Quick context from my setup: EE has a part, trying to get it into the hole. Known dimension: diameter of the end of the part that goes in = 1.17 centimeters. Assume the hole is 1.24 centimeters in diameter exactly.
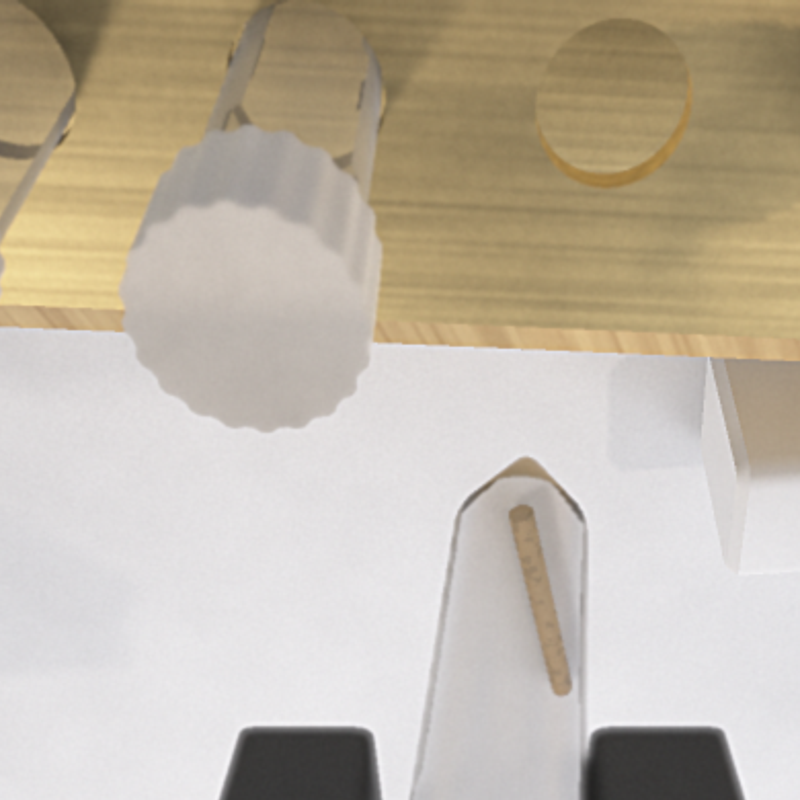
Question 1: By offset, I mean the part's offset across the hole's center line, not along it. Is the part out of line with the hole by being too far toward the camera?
No

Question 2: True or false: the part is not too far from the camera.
False

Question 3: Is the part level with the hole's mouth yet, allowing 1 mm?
no

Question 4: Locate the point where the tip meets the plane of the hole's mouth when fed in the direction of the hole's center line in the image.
(523, 400)

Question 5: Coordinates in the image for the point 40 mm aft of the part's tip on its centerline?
(499, 792)

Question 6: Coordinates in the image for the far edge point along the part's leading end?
(527, 484)

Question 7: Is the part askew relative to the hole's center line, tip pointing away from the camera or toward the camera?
away

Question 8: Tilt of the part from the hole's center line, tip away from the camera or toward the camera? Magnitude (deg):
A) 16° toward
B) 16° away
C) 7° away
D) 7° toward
C

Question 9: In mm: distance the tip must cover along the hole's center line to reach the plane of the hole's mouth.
11.0 mm

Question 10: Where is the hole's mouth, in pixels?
(613, 108)

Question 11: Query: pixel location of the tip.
(526, 470)

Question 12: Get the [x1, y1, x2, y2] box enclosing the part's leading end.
[510, 456, 541, 484]

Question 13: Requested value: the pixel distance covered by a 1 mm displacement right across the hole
12.8

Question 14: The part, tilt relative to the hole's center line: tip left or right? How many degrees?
right, 3°

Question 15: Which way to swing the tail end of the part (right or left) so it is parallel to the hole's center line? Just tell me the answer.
right

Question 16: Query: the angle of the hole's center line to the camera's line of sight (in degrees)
22°

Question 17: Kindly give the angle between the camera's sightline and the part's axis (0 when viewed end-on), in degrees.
31°
